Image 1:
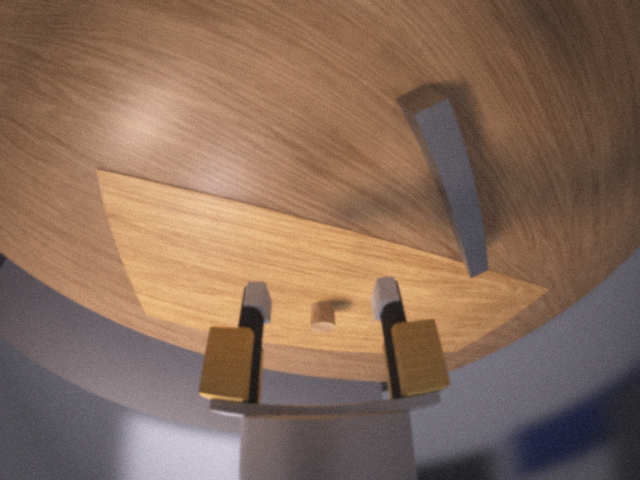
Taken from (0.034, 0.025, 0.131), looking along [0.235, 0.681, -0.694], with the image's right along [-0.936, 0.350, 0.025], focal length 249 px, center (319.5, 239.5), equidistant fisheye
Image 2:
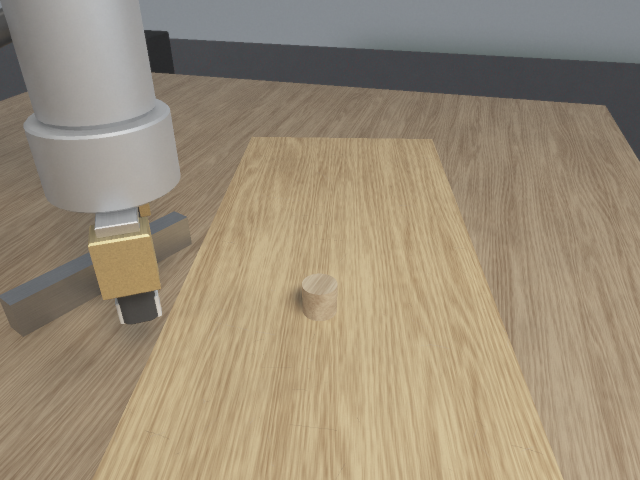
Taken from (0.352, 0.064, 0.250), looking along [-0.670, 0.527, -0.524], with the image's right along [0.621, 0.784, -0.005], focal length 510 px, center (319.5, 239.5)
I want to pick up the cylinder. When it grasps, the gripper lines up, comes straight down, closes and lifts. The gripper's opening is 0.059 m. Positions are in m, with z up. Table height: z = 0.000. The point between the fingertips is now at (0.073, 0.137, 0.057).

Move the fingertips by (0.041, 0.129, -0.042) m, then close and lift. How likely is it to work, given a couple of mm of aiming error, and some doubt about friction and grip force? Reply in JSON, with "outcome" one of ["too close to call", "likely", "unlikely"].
{"outcome": "too close to call"}
